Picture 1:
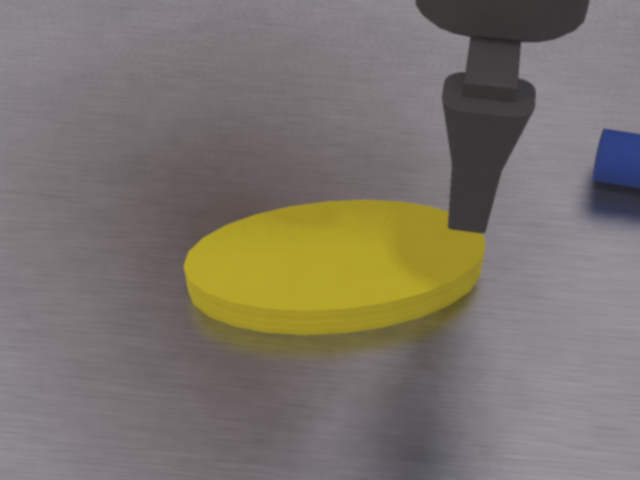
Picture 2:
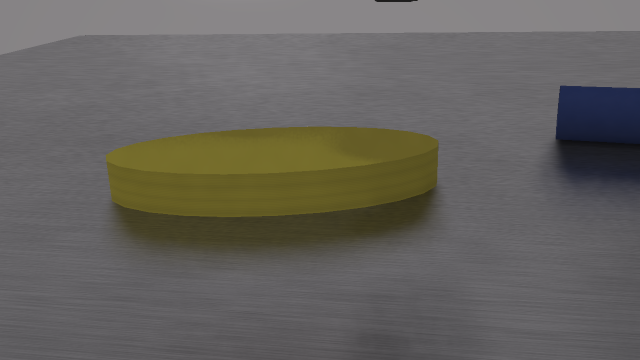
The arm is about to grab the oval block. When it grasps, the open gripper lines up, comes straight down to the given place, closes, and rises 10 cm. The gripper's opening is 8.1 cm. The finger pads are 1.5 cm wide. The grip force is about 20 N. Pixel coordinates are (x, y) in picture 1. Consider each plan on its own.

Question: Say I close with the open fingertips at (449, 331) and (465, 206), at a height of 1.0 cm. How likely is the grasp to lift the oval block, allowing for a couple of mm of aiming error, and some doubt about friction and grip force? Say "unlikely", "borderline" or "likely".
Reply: borderline

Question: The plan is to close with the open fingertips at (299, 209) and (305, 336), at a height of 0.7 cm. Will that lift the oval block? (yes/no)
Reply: yes

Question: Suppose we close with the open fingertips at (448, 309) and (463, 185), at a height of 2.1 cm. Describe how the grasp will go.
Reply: The fingers miss it, and close on air.

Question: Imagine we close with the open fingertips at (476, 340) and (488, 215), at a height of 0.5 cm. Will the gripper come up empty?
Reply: Yes

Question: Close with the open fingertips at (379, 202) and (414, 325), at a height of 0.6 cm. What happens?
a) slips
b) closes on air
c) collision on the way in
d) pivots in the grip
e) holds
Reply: e

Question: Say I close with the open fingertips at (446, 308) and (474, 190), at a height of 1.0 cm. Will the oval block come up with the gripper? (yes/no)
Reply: no
